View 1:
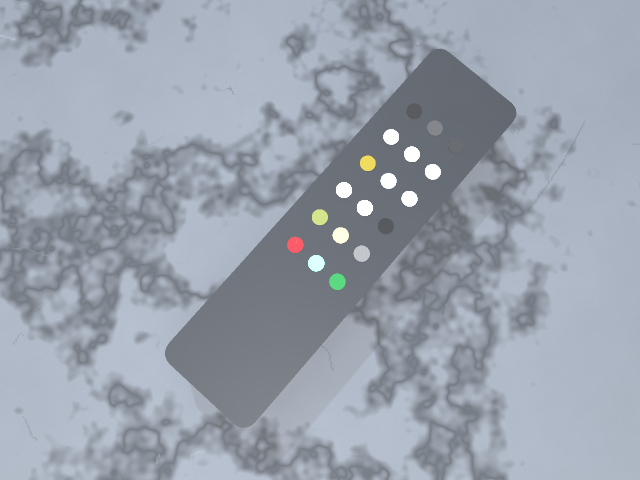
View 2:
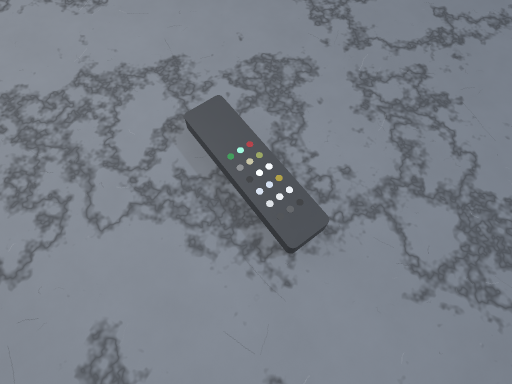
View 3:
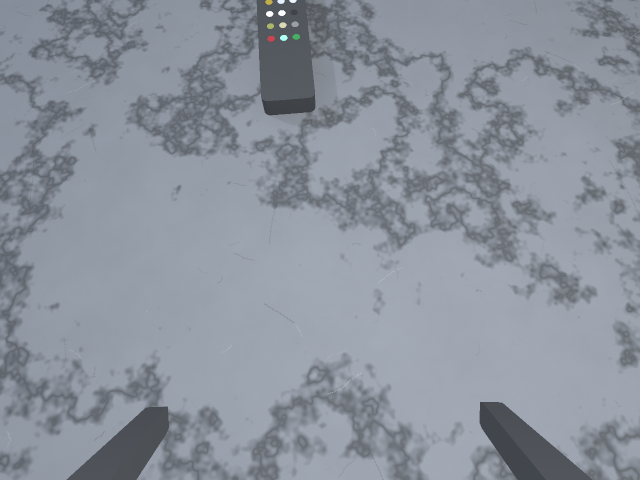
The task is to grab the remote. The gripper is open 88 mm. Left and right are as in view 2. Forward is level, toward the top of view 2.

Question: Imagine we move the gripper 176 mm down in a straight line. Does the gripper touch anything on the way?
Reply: Yes
